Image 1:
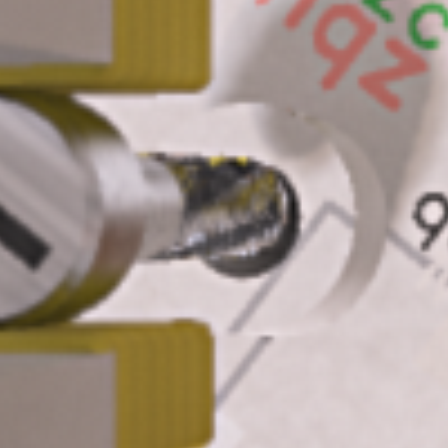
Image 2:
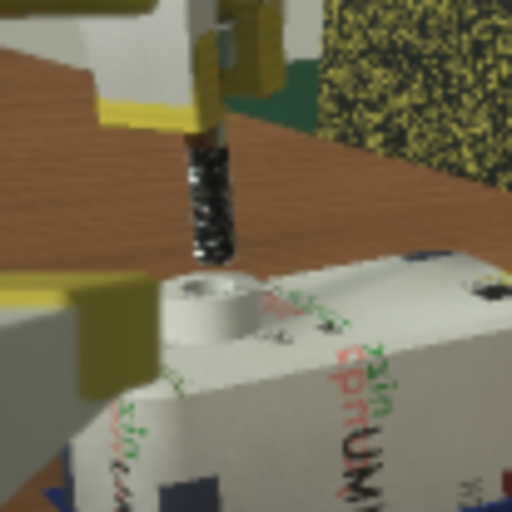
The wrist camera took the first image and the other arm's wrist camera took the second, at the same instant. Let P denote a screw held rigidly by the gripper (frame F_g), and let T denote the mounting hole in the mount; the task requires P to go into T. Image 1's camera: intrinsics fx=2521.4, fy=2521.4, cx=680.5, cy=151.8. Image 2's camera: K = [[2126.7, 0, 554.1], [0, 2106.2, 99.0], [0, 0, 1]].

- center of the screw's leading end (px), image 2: [216, 259]
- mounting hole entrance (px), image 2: [208, 286]
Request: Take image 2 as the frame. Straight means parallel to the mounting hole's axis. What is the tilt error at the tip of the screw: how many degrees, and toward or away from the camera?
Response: 4° away from the camera
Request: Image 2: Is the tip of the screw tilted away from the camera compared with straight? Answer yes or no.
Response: yes
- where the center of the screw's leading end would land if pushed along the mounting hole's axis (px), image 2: [218, 286]
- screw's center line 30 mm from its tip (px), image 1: [27, 208]
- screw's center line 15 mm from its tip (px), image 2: [208, 158]
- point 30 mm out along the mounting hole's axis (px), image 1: [25, 178]
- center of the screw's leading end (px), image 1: [241, 206]
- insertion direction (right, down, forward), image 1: [0.19, 0.09, 0.98]
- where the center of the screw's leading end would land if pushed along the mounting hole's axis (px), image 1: [264, 210]
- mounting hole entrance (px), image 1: [243, 218]
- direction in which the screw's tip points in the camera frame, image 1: [0.17, 0.02, 0.99]
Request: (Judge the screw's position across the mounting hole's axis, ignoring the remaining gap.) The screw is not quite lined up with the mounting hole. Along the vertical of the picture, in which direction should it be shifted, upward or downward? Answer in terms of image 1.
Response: Downward
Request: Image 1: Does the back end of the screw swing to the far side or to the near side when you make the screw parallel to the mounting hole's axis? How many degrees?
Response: far side, 2°
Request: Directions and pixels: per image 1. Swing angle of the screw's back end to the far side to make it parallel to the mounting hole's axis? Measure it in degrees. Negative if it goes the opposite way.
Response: +2
